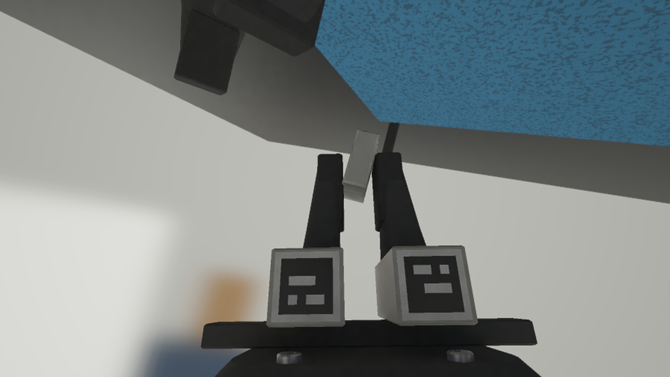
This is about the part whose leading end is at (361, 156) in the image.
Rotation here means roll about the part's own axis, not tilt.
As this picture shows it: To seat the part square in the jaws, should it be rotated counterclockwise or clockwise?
counterclockwise

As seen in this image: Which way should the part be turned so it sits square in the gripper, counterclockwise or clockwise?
counterclockwise

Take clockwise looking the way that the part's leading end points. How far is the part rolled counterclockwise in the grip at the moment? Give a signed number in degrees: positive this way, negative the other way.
17

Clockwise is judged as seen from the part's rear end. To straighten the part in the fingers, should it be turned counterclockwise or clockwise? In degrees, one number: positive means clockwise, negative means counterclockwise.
17
